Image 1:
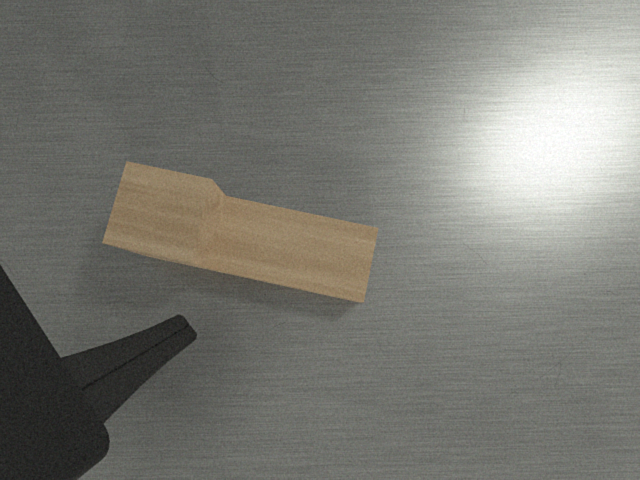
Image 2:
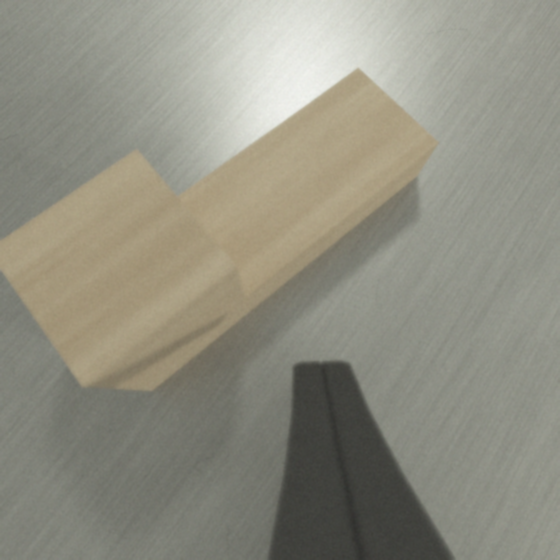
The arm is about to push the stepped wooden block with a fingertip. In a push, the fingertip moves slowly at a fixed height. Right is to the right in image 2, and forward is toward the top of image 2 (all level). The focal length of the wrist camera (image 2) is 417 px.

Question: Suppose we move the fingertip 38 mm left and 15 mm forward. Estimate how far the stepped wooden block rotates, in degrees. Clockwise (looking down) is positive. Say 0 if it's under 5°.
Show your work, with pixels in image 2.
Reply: The push goes from [320, 368] to [148, 299].
In image 2, it goes mostly left.
The center of mass is at [225, 237]. Projected to the push's height, it's at [219, 216].
The push's line passes below the center of mass.
Pushing left, below the center of mass, turns it clockwise.
Answer: 15
